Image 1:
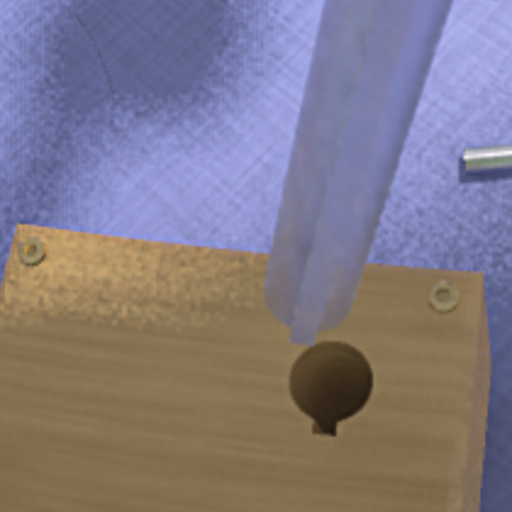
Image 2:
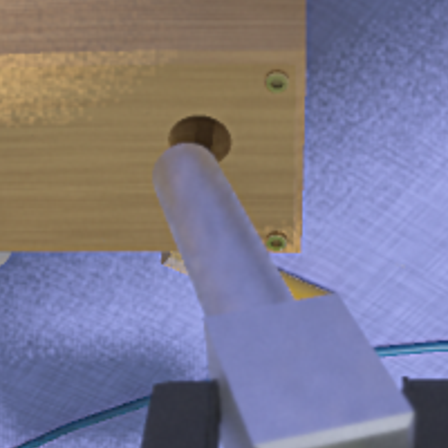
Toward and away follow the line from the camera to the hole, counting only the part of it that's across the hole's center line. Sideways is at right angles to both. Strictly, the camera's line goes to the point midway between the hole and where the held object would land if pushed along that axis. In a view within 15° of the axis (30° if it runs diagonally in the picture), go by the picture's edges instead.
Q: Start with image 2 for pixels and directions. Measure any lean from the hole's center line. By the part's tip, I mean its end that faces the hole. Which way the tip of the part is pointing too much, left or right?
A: It points too much to the left.

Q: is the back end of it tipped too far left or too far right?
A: right

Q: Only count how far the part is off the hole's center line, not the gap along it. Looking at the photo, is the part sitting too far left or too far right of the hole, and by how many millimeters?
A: Too far left, 1.9 mm

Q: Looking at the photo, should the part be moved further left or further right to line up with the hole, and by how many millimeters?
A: Further right, 1.9 mm

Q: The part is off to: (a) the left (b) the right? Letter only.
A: a

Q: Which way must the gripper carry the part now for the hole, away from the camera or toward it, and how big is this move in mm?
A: Away from the camera, 6.7 mm.

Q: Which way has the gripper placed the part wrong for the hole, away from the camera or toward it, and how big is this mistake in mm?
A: Toward the camera, 6.7 mm.

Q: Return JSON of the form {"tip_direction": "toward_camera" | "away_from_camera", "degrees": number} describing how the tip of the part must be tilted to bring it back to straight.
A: {"tip_direction": "toward_camera", "degrees": 17}

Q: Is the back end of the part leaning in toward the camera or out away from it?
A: toward
